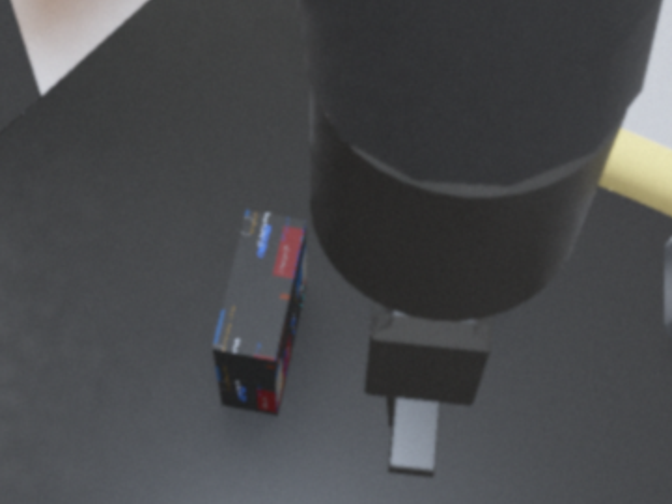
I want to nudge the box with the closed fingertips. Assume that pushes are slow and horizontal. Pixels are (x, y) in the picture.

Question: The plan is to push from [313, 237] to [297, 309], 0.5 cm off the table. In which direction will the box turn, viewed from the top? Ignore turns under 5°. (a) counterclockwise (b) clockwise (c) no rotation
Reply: b

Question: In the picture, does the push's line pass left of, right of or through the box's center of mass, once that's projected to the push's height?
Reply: Right of it

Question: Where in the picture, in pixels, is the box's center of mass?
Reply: [262, 315]

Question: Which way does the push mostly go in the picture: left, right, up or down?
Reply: down
